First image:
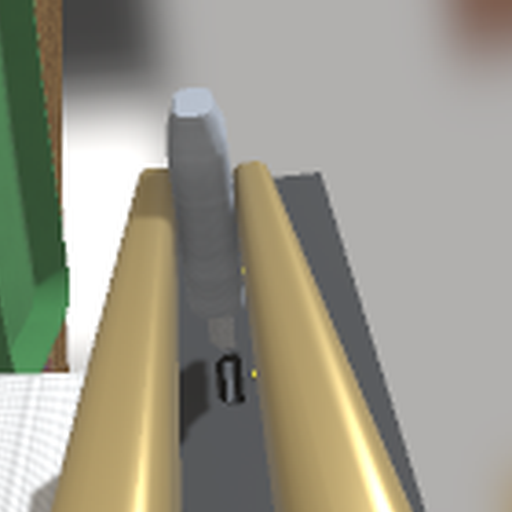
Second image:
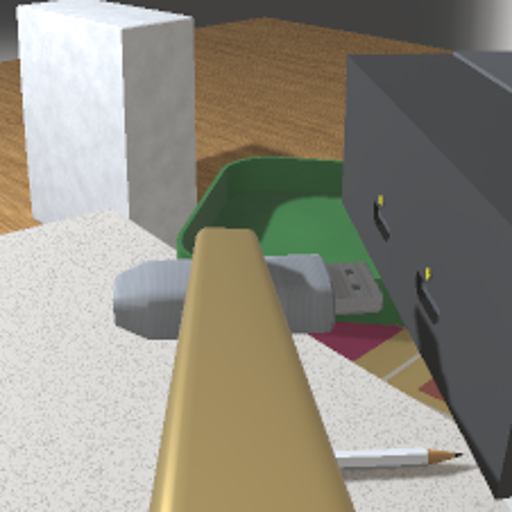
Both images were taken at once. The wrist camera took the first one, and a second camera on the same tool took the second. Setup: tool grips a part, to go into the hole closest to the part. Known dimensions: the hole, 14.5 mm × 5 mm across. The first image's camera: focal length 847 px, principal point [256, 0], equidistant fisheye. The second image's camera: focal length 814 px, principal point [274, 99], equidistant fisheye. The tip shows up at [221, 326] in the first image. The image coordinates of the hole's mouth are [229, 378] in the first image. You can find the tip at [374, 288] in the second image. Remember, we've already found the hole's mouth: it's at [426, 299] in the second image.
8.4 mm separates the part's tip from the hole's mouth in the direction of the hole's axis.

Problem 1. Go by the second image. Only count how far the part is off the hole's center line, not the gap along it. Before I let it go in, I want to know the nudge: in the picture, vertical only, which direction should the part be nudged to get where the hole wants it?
Down

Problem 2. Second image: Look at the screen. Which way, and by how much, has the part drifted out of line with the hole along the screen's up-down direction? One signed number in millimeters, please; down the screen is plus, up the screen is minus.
-2.7 mm

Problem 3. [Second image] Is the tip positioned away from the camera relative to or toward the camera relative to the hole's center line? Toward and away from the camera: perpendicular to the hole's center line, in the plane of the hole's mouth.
away

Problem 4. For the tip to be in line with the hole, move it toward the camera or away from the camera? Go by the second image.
toward
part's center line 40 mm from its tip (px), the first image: [197, 141]
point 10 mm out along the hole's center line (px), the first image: [223, 339]
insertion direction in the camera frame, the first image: [0.08, 0.95, 0.30]
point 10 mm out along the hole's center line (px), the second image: [373, 303]
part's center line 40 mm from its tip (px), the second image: [156, 299]
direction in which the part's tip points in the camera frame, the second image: [0.99, -0.02, 0.12]
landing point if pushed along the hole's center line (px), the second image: [417, 285]
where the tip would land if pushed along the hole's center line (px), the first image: [226, 358]
